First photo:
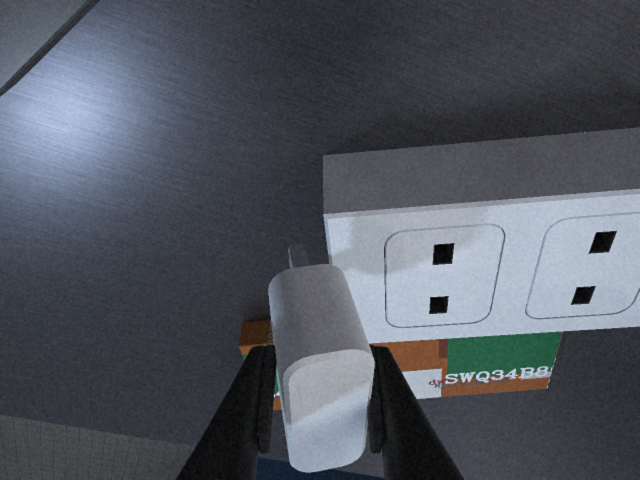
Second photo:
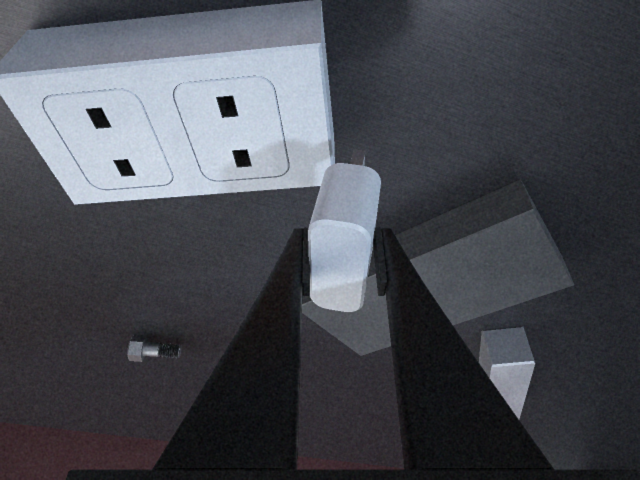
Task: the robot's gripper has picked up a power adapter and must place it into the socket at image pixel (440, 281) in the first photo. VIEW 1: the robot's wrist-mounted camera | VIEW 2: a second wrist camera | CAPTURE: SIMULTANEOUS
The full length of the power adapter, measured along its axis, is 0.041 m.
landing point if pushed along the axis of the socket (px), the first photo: [299, 253]
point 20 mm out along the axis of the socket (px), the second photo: [227, 171]
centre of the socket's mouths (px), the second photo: [235, 133]
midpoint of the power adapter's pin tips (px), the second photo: [357, 180]
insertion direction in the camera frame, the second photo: [0.00, -0.75, 0.66]
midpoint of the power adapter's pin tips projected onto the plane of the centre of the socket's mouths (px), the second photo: [355, 158]
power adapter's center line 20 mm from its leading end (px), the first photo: [310, 341]
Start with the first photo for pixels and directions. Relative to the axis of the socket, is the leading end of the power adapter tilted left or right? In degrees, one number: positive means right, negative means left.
-11
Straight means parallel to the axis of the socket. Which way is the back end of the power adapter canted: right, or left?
It's canted right.
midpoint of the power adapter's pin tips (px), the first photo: [297, 284]
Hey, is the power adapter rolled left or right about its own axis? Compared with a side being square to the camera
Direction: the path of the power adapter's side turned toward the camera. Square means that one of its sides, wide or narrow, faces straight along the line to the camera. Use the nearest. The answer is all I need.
right
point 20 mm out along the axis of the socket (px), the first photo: [455, 332]
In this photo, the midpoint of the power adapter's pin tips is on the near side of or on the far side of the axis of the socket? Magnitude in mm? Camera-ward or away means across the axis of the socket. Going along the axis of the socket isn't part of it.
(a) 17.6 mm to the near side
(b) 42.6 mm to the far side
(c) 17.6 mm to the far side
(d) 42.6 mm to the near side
a
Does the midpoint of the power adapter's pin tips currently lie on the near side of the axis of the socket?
yes
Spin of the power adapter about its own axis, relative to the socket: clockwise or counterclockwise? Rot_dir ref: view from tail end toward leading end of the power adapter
clockwise
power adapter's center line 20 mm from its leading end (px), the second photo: [348, 221]
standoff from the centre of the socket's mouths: 12.3 mm
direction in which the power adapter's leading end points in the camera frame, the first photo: [-0.20, -0.62, 0.76]
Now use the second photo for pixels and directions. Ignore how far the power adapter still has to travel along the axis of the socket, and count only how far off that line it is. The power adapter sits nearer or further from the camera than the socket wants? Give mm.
Further, 7.7 mm.
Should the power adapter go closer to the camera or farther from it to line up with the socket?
Closer
